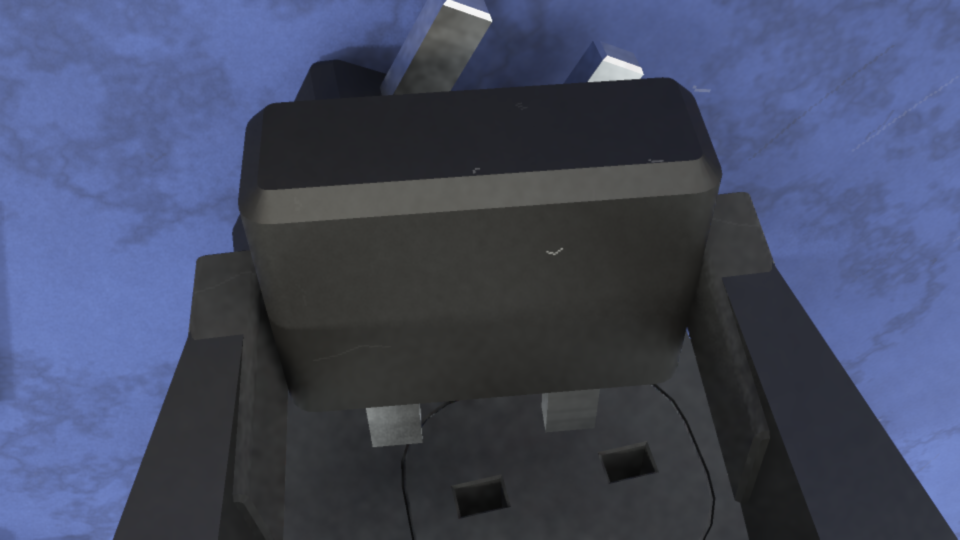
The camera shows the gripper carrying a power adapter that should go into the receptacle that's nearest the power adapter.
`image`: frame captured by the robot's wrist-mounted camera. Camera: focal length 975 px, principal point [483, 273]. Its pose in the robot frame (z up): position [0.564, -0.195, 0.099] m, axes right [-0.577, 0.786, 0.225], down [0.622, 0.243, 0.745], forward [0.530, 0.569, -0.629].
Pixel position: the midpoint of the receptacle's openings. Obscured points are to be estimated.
[555, 479]
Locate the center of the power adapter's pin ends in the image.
[482, 426]
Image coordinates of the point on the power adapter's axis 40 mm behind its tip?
[478, 202]
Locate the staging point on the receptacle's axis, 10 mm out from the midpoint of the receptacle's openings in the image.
[556, 444]
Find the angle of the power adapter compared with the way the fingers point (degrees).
94°
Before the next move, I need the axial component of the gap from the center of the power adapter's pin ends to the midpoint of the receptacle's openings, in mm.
18.3 mm
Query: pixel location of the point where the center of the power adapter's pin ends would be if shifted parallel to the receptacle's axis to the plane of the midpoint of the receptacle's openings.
[488, 492]
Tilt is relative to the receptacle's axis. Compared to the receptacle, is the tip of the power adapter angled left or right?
Left.
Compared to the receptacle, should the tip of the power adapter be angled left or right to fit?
Right.
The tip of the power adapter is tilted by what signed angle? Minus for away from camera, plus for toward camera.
+2°
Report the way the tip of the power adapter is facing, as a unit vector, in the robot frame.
[0.80, 0.59, 0.03]
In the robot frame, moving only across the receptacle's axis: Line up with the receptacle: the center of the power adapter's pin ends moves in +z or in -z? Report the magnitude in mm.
+z, 0.3 mm
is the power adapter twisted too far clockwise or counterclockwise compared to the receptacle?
clockwise
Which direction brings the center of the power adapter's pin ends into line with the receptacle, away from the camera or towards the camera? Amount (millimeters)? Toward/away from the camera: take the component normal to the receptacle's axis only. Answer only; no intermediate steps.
Away, 1.9 mm
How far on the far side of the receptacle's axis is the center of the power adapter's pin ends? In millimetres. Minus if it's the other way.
-1.9
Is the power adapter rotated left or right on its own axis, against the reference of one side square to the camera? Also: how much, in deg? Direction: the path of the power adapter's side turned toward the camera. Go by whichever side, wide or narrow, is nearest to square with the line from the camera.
Right, 4°
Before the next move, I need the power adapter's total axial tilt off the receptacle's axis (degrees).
3°
